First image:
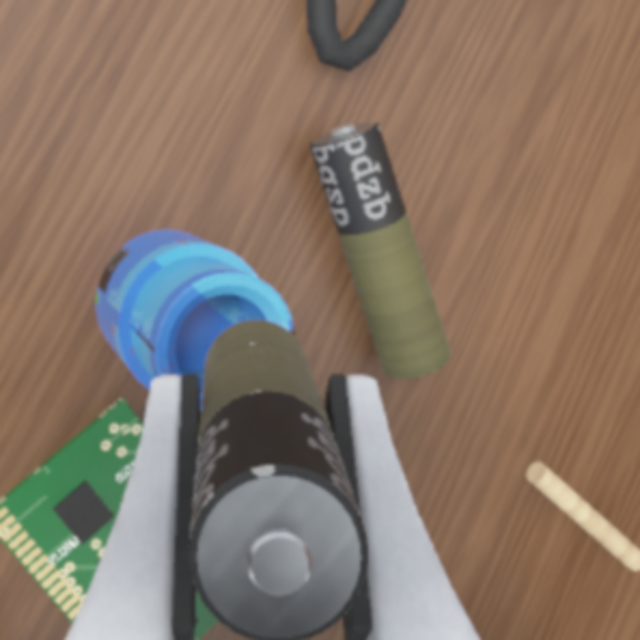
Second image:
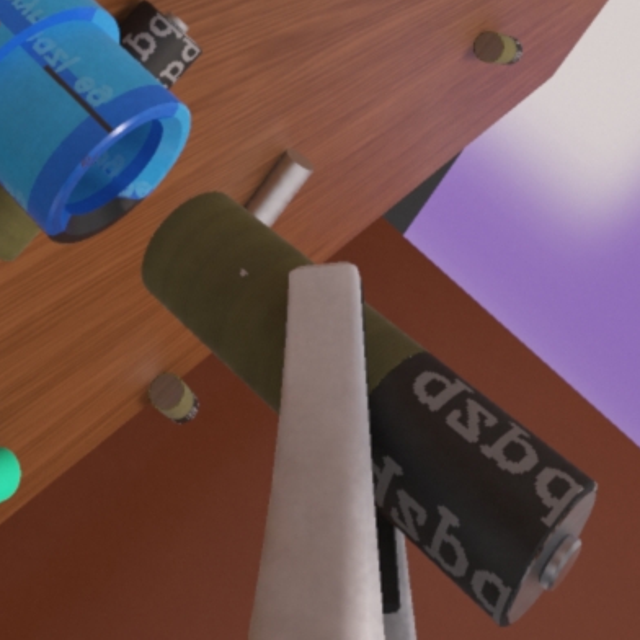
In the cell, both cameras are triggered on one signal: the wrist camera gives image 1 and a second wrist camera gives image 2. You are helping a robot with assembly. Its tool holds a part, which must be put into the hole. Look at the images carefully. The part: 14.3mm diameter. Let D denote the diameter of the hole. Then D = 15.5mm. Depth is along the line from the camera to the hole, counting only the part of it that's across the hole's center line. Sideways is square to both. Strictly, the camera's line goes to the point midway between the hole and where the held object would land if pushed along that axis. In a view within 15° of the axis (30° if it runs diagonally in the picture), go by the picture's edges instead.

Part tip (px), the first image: (256, 370)
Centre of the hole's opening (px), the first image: (227, 347)
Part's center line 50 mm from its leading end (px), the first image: (278, 557)
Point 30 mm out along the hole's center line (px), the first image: (311, 412)
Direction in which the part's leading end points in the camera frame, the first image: [0.00, -0.01, 1.00]
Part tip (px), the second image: (189, 242)
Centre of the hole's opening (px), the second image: (124, 176)
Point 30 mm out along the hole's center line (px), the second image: (301, 352)
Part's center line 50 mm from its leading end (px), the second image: (553, 556)
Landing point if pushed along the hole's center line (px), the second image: (123, 177)
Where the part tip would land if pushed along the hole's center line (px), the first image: (228, 348)
